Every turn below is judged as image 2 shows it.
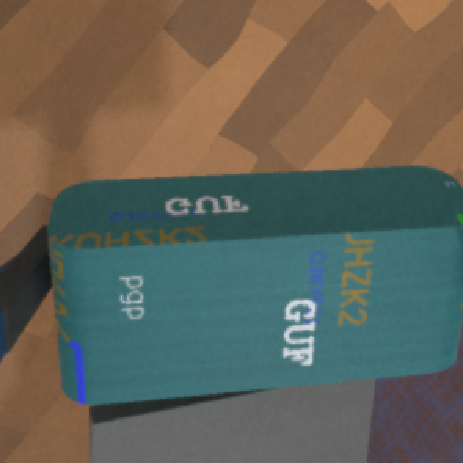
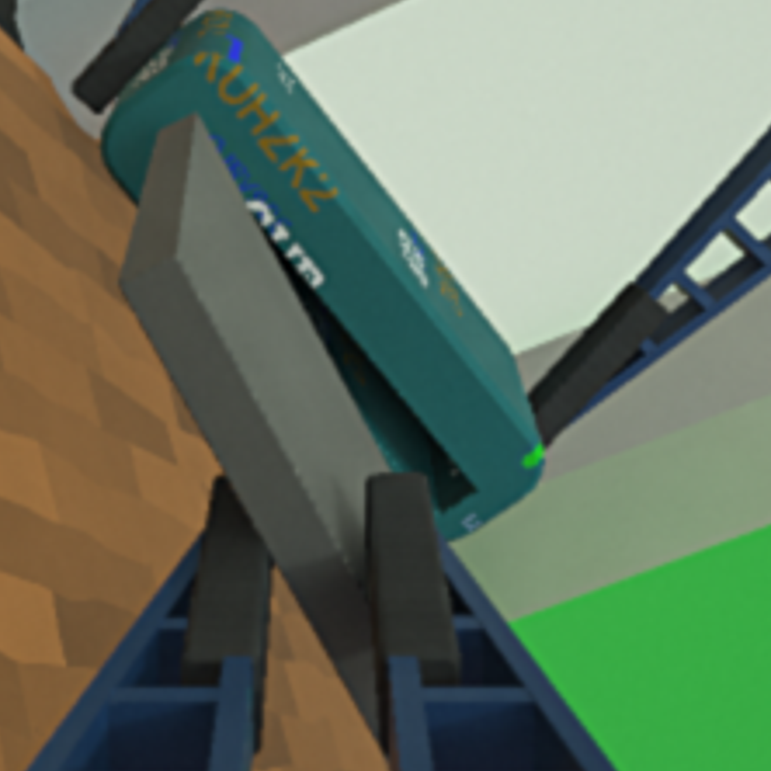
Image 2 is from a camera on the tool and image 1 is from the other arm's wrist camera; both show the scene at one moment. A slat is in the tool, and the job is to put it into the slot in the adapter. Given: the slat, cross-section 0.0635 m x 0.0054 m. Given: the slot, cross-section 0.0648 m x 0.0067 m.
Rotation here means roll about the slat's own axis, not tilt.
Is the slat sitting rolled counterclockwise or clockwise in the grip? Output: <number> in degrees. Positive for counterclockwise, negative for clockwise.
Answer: 27.1

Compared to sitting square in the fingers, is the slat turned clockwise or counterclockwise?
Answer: Counterclockwise

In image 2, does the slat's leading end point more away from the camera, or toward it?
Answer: Away
